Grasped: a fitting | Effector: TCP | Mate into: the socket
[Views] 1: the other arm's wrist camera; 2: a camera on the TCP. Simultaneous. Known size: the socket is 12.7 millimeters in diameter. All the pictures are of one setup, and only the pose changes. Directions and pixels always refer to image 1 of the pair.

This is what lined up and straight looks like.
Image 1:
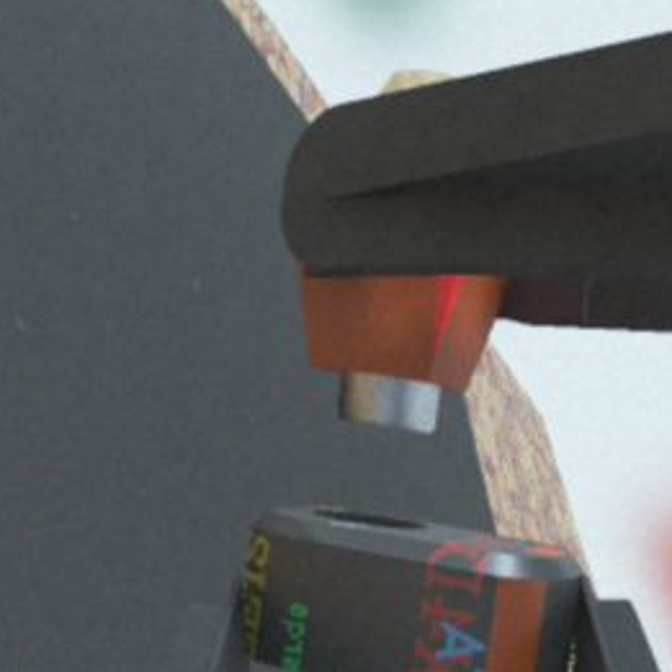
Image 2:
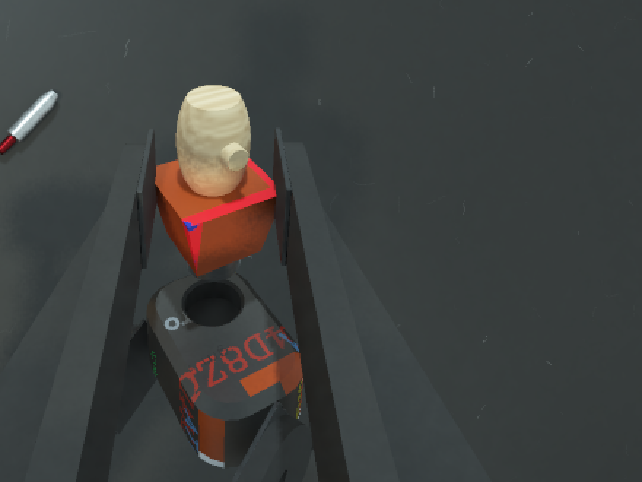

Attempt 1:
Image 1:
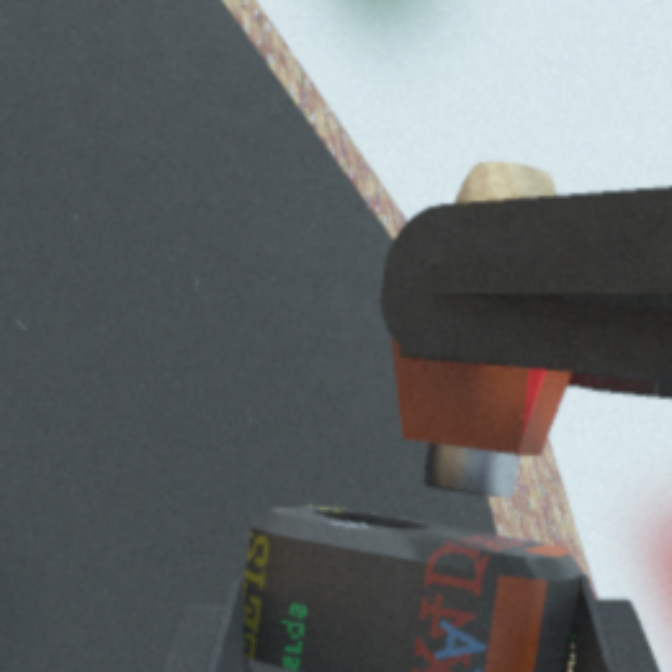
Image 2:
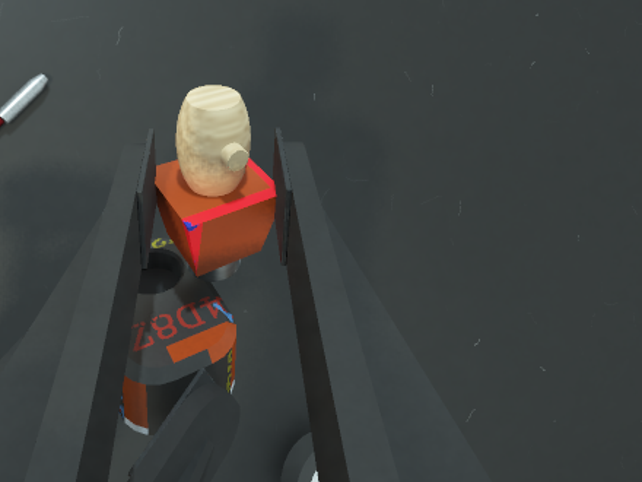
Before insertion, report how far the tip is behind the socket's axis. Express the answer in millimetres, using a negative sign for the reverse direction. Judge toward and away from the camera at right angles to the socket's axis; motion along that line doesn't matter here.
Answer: +7.4
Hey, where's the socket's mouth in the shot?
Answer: [371, 519]

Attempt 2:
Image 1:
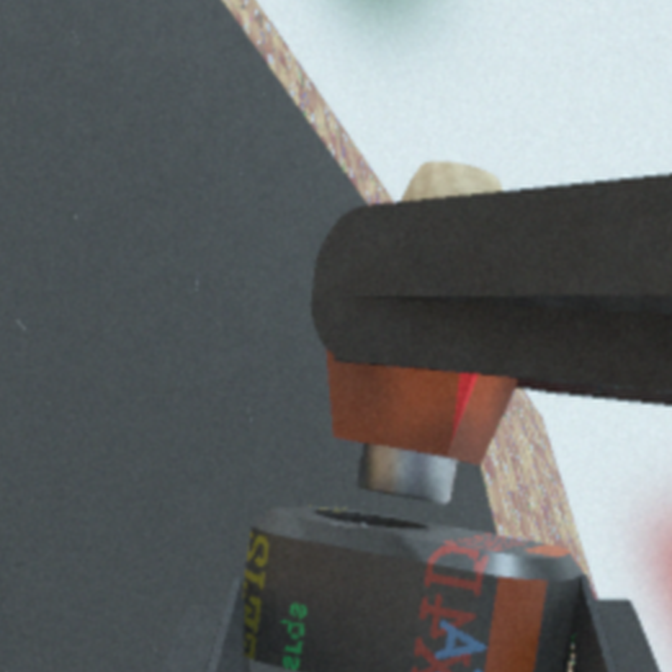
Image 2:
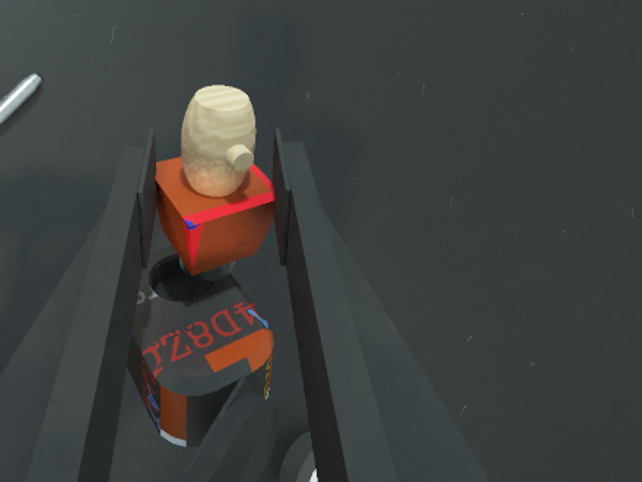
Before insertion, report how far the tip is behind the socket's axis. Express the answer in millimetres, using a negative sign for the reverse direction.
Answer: +4.1
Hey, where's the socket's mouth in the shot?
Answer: [371, 519]

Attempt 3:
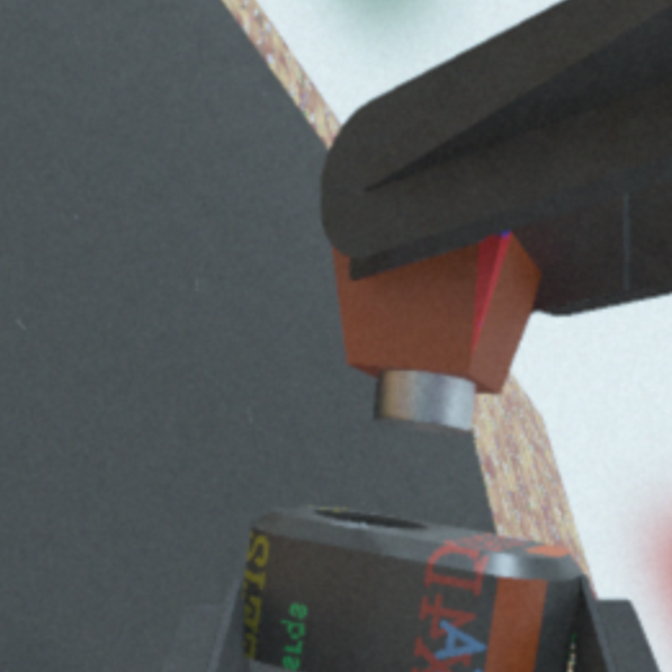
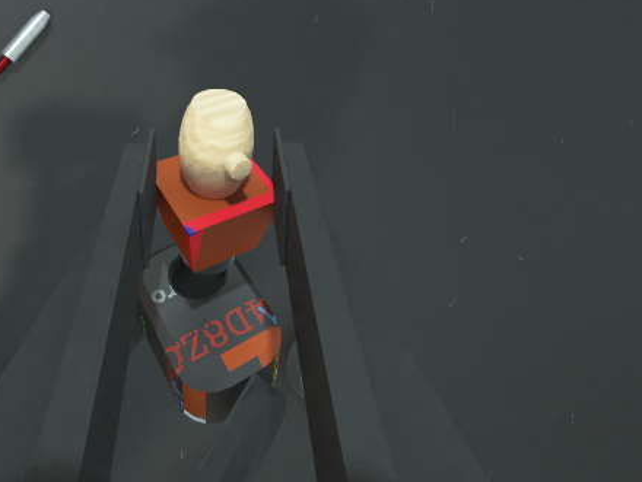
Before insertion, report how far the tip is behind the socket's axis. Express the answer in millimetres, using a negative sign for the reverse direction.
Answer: -0.9
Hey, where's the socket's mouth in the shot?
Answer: [371, 519]

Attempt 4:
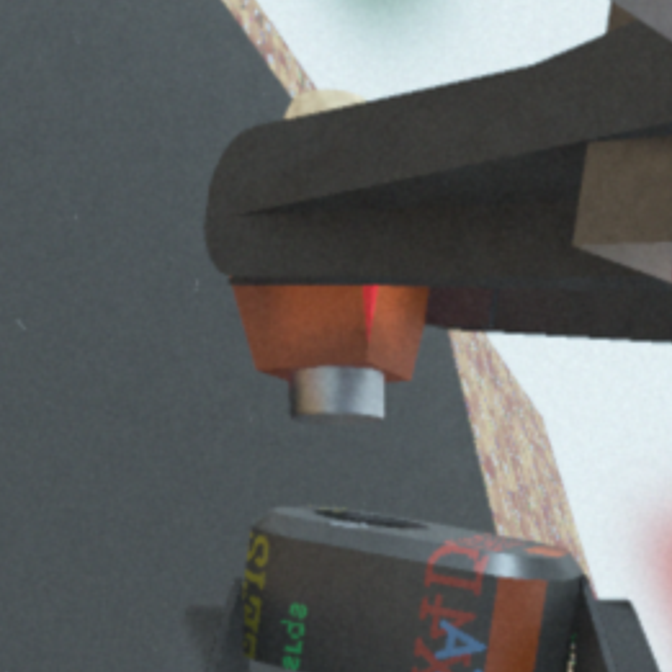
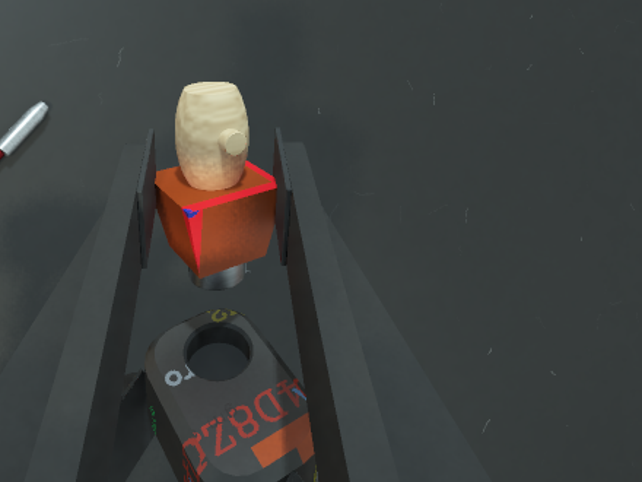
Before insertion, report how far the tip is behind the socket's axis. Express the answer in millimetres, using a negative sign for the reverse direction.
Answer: +6.9
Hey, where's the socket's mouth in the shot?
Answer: [371, 519]

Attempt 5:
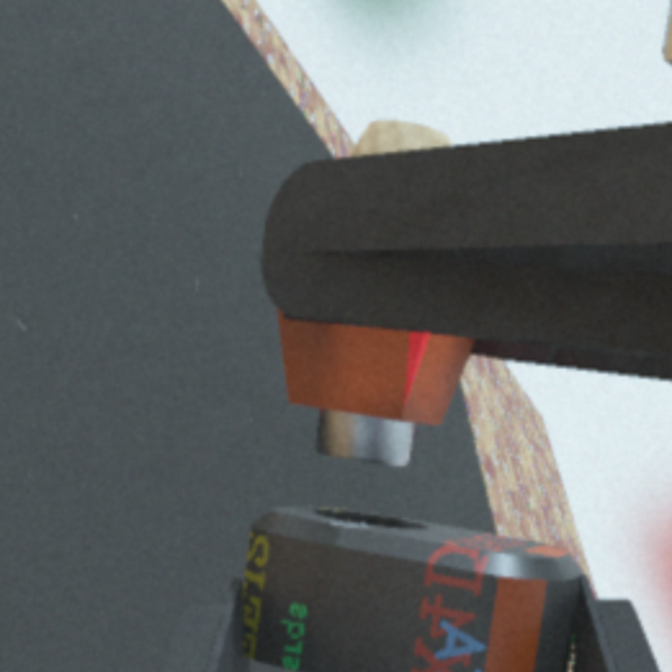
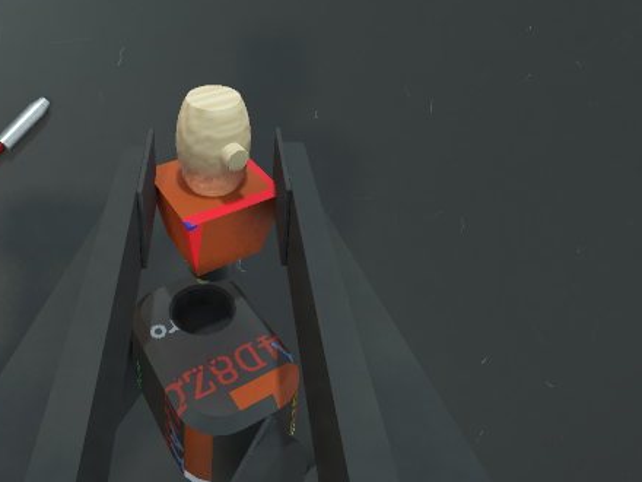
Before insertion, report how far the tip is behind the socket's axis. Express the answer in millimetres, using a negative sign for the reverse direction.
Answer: +5.9
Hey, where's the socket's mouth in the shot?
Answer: [371, 519]
